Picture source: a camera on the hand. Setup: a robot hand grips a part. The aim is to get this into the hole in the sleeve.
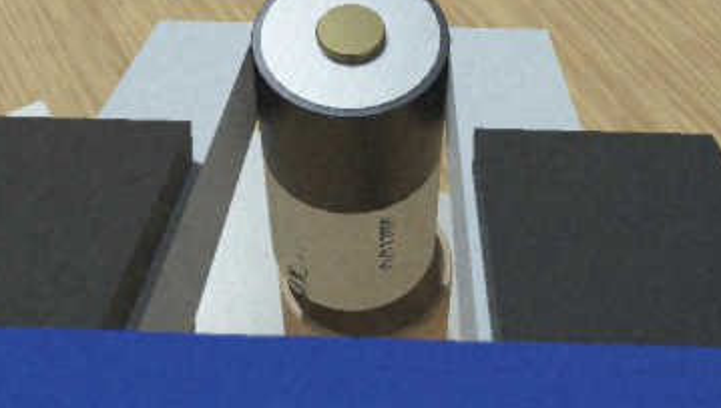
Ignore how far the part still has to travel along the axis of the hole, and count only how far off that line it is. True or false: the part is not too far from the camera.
True

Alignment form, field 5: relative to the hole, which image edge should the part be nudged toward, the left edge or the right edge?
Right edge

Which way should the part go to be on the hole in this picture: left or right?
right
